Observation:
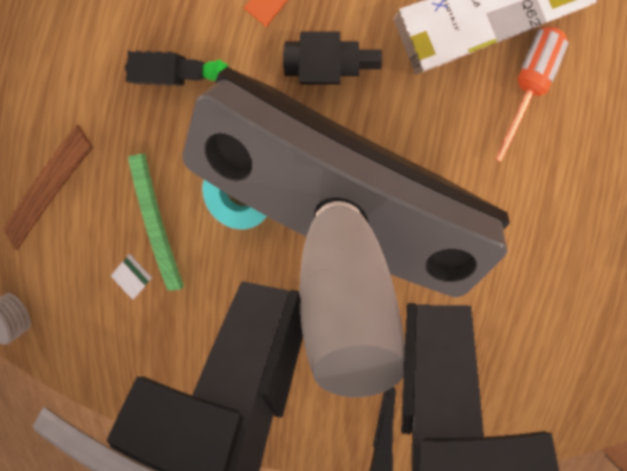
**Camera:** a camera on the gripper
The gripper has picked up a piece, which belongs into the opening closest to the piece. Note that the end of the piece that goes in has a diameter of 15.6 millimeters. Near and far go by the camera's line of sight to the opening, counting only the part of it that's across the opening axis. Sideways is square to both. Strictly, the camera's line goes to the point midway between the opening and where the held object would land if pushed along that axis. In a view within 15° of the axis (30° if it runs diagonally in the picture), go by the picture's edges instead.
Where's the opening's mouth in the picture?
x=340, y=219

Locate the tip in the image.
x=338, y=219

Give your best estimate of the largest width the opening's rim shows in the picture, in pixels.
53

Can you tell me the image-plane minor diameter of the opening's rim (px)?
37

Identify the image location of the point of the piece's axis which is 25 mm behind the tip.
x=343, y=266

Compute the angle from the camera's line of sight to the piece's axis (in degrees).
31

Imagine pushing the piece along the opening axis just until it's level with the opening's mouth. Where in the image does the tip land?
x=341, y=210

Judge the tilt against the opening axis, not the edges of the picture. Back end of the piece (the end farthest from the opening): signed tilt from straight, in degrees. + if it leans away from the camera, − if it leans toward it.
-15°

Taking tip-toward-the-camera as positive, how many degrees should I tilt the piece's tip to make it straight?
15 degrees

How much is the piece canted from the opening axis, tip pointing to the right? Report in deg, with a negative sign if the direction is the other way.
-12

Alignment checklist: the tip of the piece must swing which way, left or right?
right

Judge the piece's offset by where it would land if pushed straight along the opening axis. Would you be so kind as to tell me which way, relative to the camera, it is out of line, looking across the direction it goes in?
Toward the camera
